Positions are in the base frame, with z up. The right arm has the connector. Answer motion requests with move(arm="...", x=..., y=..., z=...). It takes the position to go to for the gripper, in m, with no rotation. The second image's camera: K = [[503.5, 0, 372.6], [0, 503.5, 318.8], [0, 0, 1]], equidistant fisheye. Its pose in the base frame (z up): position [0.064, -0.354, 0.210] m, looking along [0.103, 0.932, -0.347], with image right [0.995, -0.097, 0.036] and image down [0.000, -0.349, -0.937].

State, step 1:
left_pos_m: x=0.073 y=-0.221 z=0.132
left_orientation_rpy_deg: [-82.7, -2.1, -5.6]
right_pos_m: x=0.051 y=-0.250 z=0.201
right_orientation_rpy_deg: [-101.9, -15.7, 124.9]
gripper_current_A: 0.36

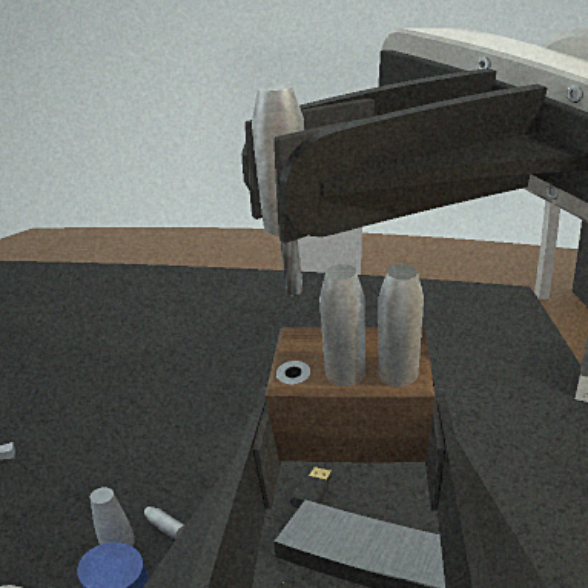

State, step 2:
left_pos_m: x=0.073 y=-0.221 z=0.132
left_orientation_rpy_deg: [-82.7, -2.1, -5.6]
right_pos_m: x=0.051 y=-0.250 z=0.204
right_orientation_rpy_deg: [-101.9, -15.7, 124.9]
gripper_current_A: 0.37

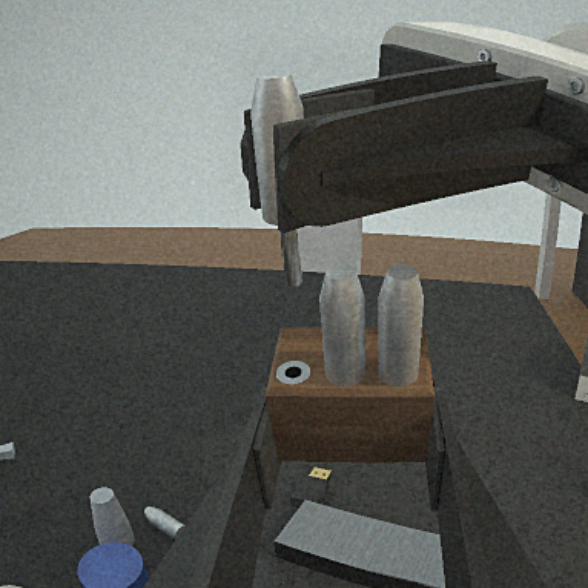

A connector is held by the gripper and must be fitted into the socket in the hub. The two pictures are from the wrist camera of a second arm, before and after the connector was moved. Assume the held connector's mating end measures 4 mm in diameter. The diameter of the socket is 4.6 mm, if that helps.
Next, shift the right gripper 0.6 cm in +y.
move(arm="right", x=0.051, y=-0.244, z=0.204)
